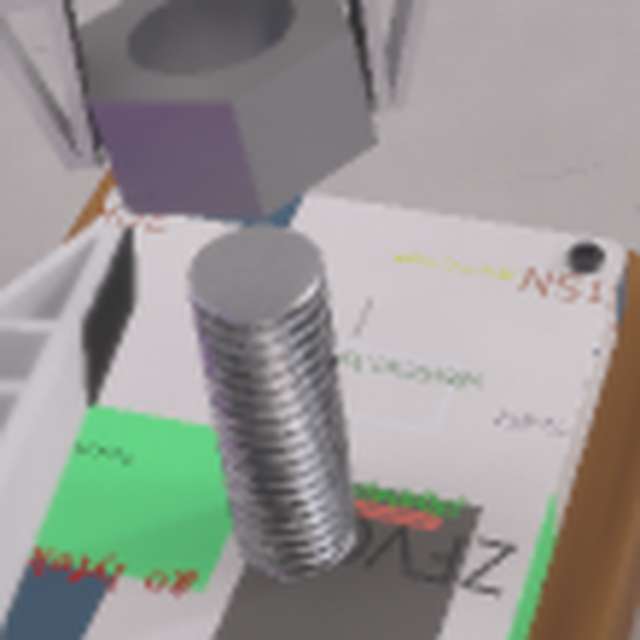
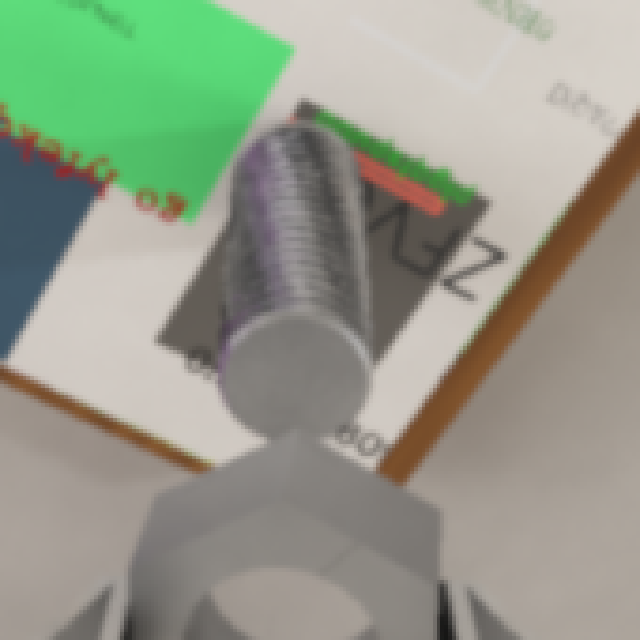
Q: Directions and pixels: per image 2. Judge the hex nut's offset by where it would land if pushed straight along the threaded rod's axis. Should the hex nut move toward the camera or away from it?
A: toward
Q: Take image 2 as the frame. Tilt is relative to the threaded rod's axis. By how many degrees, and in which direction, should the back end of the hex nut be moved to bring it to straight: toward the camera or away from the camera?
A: 8°, away from the camera
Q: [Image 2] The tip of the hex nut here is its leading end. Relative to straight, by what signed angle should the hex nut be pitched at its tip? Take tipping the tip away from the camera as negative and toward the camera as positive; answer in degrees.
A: +8°
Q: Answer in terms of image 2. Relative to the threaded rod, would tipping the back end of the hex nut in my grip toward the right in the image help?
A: Yes
